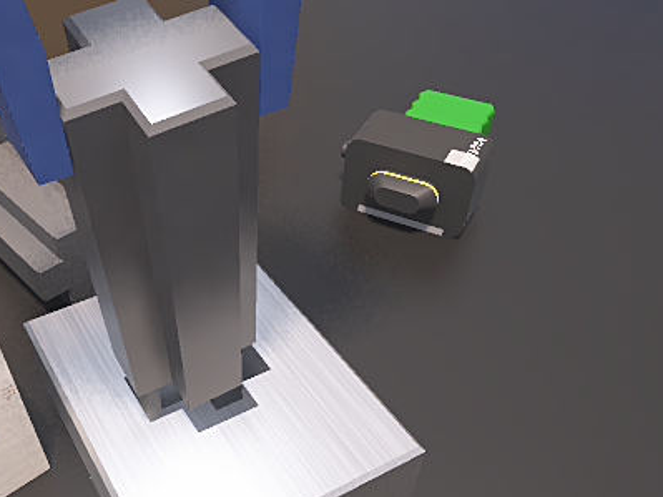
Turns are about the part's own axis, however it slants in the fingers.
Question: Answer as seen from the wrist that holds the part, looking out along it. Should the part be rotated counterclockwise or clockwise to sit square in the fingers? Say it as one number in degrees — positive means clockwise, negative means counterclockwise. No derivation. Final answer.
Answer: 0
